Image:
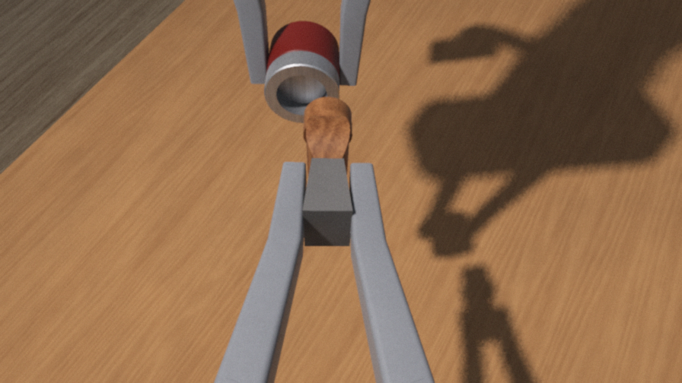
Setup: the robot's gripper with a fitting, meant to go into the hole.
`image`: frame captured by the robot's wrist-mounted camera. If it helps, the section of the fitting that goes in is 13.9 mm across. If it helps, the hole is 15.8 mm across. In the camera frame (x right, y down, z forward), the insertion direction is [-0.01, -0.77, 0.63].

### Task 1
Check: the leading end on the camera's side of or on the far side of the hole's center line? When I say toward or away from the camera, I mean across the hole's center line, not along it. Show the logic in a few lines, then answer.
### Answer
Leading end at (327, 113), hole at (301, 96)
Gap along the axis ≈ 11.1 mm
Pushed straight in, it lands at (328, 89)
Its miss has a component of 8.3 px towards the camera
Scale that way ≈ 2.54 px/mm
Offset = 8.3 / 2.54 = 3.3 mm
Answer: camera's side
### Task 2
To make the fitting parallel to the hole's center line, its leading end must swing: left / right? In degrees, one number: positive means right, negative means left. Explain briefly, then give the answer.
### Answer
Leading end at (327, 113)
30 mm back along its center line: (327, 197)
If it were straight, that would be at (326, 192)
The difference has a component of 1.2 px right
At about 3.91 px/mm, that's 1.2 / 3.91 = 0.3 mm
Its tail end leans asin(0.3 / 30) = 1° that way, so its leading end points left
Answer: 1
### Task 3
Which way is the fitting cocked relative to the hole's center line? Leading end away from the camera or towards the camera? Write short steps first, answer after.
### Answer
Leading end at (327, 113)
30 mm back along its center line: (327, 197)
If it were straight, that would be at (326, 192)
The difference has a component of 4.9 px away from the camera
At about 2.45 px/mm, that's 4.9 / 2.45 = 2.0 mm
Its tail end leans asin(2.0 / 30) = 4° that way, so its leading end points towards the camera
Answer: towards
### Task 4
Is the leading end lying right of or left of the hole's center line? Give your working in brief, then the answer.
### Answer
Leading end at (327, 113), hole at (301, 96)
Gap along the axis ≈ 11.1 mm
Pushed straight in, it lands at (328, 89)
Its miss has a component of 26.0 px right
Scale that way ≈ 3.24 px/mm
Offset = 26.0 / 3.24 = 8.0 mm
Answer: right
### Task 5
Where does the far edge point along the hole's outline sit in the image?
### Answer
(301, 115)
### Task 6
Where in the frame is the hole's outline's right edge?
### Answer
(327, 97)
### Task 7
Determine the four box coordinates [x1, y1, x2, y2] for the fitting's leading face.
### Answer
[305, 97, 350, 128]
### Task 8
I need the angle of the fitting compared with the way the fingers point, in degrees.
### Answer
4
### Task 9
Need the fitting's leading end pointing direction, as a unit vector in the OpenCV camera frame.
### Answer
[-0.01, -0.81, 0.58]
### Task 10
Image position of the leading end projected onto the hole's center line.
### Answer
(300, 120)
